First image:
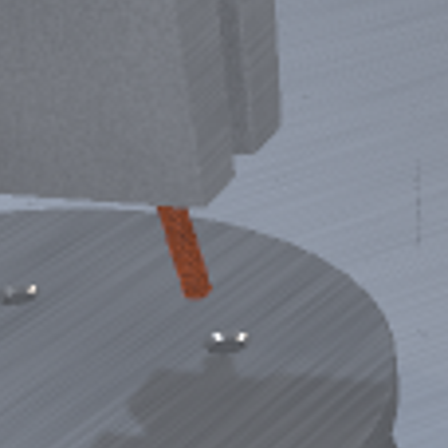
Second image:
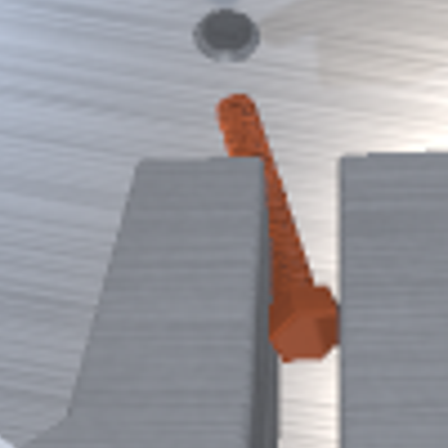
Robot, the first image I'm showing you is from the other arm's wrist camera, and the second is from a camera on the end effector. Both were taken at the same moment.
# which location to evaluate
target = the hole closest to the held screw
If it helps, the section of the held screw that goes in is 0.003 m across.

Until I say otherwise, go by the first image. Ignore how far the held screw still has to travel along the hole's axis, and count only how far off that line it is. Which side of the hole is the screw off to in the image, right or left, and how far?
Left, 2.3 mm

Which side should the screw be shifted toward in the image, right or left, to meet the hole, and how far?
Right, 2.3 mm

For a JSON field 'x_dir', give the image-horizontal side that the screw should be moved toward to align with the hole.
right

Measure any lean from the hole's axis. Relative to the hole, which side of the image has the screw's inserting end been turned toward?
Right

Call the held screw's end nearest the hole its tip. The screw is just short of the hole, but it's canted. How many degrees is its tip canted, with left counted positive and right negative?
-9°

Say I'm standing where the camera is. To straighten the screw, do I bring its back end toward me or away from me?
Away

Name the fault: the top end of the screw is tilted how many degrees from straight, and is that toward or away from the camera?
11 degrees toward the camera
